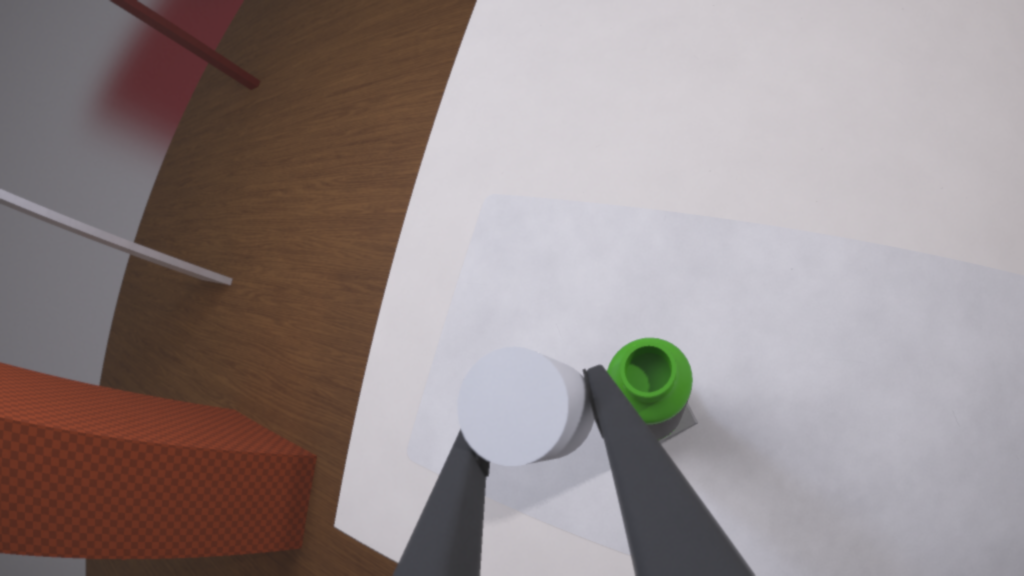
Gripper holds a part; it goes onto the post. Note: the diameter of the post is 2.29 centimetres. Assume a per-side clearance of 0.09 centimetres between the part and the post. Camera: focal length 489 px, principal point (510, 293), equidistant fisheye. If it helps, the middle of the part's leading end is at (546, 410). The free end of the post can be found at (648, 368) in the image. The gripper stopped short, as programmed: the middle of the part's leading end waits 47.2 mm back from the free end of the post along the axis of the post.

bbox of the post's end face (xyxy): [620, 342, 675, 396]
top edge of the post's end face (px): (645, 342)
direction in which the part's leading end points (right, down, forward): [0.39, 0.25, 0.88]
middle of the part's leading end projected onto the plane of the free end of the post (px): (572, 428)
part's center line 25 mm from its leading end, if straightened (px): (525, 395)
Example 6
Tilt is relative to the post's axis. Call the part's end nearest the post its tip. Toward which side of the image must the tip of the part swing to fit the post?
Left
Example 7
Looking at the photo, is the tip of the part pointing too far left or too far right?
It's pointing too far right.
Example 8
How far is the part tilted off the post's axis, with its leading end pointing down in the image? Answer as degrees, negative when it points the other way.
-6
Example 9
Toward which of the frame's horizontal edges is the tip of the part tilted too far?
Toward the top edge
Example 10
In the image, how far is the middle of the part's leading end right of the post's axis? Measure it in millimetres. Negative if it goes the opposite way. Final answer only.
-30.7
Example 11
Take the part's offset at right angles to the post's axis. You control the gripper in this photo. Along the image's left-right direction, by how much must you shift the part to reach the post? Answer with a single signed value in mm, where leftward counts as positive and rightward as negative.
-30.7 mm
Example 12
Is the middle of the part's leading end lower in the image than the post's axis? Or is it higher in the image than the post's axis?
lower
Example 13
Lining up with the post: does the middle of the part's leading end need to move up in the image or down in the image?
up
